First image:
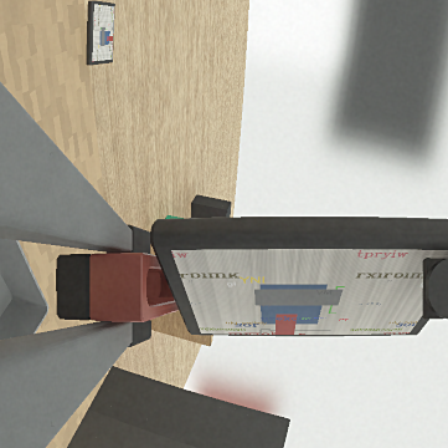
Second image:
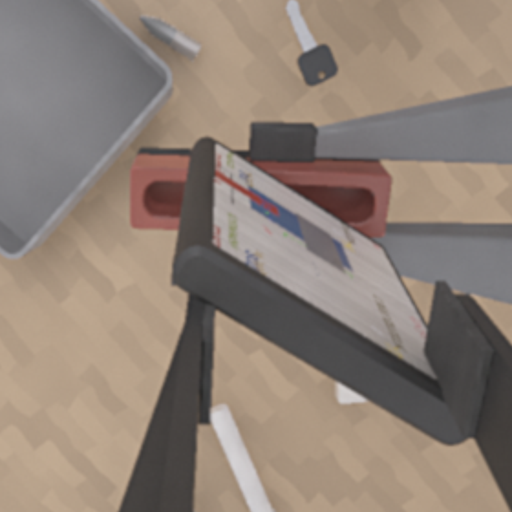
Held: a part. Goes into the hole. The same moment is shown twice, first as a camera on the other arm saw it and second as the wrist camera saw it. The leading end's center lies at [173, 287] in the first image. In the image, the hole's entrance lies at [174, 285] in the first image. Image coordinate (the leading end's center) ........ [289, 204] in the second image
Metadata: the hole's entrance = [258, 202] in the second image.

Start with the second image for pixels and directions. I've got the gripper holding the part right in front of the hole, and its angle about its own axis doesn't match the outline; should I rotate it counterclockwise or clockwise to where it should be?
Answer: Rotate it 31° counterclockwise.
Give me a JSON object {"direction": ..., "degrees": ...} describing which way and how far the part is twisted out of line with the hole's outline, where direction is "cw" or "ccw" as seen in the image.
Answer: {"direction": "cw", "degrees": 31}
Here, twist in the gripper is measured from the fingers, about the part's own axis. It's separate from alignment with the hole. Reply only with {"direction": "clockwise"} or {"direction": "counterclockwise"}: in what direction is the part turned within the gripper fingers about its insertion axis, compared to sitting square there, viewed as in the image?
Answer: {"direction": "clockwise"}
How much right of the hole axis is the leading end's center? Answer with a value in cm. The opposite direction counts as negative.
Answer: 0.8
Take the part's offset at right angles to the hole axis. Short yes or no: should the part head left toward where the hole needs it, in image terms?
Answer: Yes
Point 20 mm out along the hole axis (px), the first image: [237, 285]
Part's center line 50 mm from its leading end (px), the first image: [343, 287]
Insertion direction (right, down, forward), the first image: [-0.98, 0.00, 0.20]
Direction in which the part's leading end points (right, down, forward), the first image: [-0.98, 0.00, 0.20]
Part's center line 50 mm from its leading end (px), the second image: [309, 277]
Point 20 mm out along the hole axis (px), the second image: [261, 227]
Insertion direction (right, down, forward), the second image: [0.07, -0.42, 0.91]
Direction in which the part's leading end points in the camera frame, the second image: [0.07, -0.42, 0.91]
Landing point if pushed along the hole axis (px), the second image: [289, 202]
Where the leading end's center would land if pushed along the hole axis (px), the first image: [168, 287]
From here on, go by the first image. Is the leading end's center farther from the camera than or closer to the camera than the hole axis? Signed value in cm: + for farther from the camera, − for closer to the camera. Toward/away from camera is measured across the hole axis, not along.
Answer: -0.8
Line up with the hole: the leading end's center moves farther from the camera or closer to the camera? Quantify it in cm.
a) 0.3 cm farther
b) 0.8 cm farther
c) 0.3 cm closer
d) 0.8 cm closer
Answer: b
